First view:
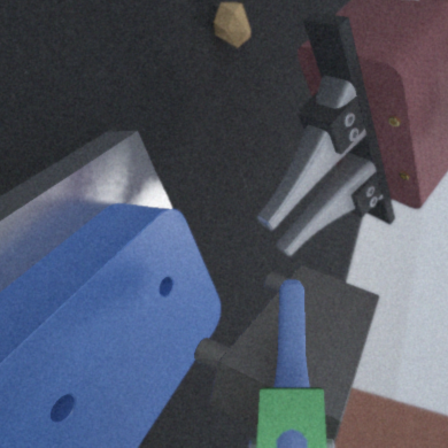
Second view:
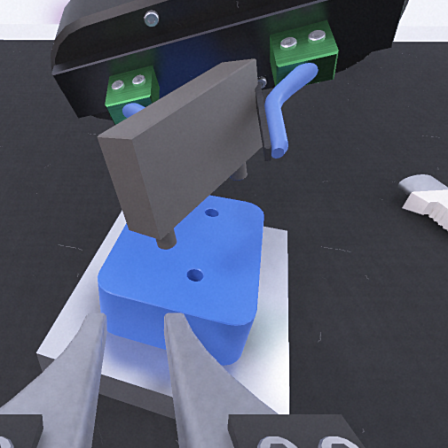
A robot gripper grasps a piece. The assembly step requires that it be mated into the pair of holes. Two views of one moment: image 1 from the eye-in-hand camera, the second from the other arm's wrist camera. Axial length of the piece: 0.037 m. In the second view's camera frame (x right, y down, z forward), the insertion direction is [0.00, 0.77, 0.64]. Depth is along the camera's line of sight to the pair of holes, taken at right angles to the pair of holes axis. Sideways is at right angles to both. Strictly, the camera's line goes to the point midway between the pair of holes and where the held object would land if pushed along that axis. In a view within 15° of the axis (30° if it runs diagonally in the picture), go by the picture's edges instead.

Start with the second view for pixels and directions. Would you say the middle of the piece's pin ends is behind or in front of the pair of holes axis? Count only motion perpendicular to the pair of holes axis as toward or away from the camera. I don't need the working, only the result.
In front
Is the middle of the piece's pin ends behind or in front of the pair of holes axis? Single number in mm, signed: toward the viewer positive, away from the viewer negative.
19
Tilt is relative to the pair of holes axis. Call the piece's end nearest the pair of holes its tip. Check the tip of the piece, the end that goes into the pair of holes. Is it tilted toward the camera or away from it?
Toward the camera
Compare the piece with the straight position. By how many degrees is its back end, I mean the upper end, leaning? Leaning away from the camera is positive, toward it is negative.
+2°
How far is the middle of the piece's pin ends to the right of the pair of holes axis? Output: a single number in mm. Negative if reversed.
-1
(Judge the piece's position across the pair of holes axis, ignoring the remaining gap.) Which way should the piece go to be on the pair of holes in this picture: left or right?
right
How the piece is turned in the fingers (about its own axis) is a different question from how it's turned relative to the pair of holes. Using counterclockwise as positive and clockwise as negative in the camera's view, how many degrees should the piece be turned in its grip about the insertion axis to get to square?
+32°
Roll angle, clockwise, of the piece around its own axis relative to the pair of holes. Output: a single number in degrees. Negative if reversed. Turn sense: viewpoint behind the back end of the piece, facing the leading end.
24
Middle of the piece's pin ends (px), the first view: (238, 308)
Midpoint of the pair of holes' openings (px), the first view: (122, 339)
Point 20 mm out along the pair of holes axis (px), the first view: (173, 356)
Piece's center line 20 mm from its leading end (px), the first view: (300, 335)
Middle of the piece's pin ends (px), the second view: (206, 207)
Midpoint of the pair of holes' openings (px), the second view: (204, 240)
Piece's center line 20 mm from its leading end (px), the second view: (195, 151)
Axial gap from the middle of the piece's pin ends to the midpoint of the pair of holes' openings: 30 mm
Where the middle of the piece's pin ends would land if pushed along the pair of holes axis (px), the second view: (196, 271)
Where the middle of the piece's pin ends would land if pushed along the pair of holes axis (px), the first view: (163, 290)
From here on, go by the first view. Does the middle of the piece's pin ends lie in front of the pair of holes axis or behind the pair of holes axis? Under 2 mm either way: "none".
Behind
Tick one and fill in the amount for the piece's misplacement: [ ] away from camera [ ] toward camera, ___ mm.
Away from camera, 9 mm
